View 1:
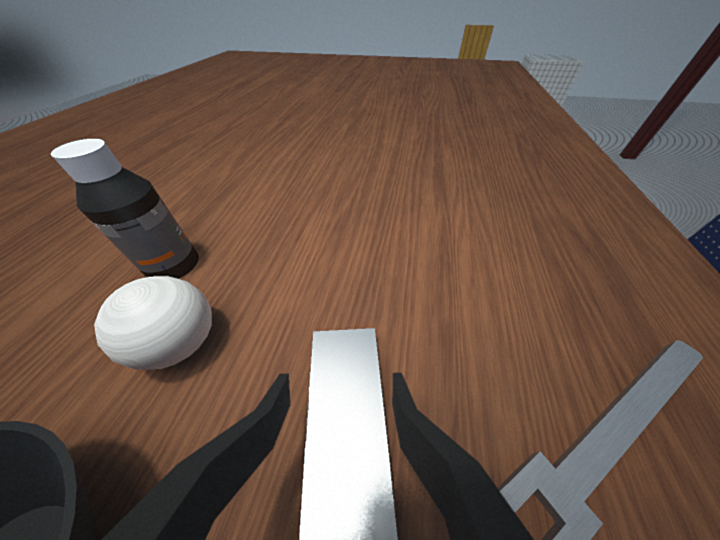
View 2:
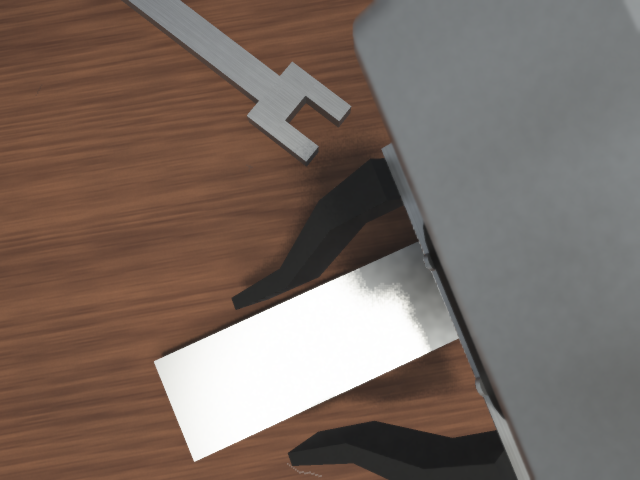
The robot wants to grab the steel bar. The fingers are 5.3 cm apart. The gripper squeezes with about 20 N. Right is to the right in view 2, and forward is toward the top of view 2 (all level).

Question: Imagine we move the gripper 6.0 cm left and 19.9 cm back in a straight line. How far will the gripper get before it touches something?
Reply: About 8.2 cm
